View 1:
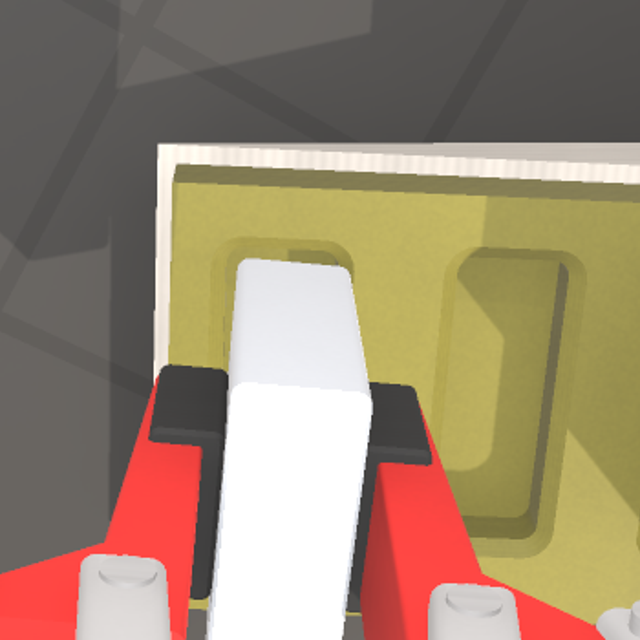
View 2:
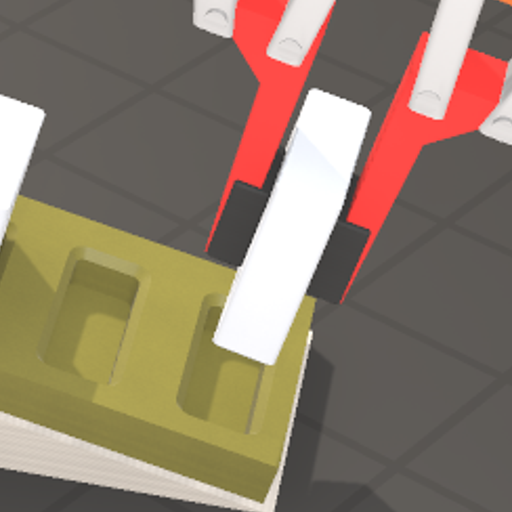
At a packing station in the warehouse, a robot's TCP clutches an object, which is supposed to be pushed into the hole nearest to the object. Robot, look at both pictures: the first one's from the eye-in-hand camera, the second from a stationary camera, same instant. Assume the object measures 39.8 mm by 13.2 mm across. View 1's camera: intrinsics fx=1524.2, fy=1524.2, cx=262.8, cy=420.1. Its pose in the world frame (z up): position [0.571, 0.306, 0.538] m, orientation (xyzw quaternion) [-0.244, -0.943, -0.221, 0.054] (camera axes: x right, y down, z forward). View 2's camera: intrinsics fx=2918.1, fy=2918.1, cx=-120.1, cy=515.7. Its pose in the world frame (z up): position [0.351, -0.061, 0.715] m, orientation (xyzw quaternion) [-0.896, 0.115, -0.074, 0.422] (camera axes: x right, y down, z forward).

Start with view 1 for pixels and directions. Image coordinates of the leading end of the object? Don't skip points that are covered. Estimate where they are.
[278, 418]
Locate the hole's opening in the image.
[275, 400]
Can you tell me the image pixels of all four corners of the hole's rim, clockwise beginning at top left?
[226, 250], [340, 255], [321, 537], [216, 533]
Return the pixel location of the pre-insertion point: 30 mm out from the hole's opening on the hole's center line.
[277, 496]
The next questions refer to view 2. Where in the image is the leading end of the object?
[260, 302]
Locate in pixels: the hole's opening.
[231, 361]
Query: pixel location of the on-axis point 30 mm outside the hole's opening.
[278, 251]
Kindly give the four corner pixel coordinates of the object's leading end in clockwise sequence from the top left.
[249, 242], [304, 263], [271, 366], [213, 344]
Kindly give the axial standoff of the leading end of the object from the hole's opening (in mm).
20.7
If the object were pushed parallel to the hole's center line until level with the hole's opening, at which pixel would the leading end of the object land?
[228, 378]
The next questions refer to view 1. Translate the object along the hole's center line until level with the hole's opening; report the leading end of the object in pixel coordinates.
[277, 357]
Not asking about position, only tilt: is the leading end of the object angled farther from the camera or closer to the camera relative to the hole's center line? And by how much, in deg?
0°
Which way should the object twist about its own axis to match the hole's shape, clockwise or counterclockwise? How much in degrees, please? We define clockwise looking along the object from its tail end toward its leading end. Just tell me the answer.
3° counterclockwise
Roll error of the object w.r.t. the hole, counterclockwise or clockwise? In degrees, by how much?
3° clockwise
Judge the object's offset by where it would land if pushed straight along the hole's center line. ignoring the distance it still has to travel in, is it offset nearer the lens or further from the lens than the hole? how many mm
nearer the lens, 6.1 mm
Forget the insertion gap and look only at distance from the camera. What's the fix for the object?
Move it away from the camera.
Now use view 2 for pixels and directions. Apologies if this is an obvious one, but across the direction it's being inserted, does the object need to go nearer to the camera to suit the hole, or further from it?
further
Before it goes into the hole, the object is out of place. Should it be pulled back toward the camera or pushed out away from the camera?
Pushed out
